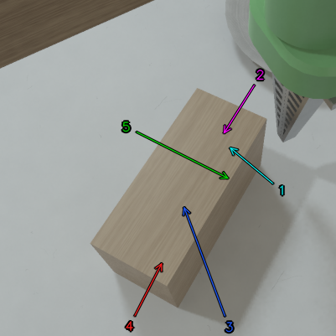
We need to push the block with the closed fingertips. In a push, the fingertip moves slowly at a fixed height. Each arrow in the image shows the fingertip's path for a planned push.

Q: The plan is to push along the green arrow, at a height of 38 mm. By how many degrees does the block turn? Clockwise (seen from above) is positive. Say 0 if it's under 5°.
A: 42
